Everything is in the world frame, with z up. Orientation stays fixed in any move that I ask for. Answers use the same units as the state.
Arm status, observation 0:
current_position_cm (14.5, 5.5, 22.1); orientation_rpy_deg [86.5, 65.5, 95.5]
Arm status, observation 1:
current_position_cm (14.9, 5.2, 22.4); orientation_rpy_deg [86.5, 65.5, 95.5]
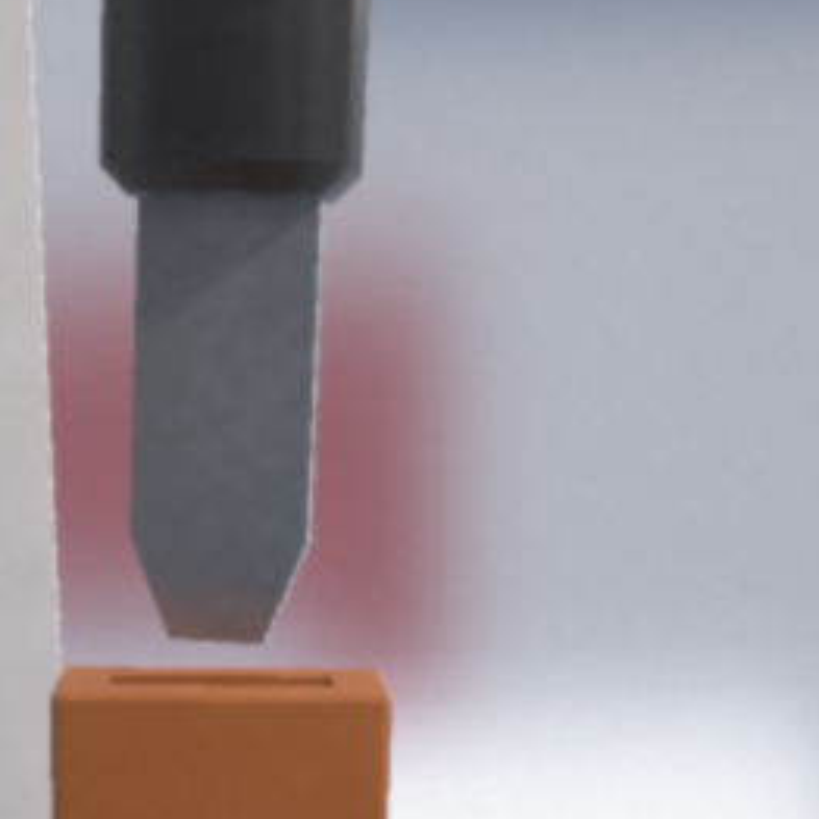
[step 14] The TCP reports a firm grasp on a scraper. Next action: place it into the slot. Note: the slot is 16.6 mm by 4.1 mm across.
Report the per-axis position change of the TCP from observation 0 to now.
(0.4, -0.3, 0.3)
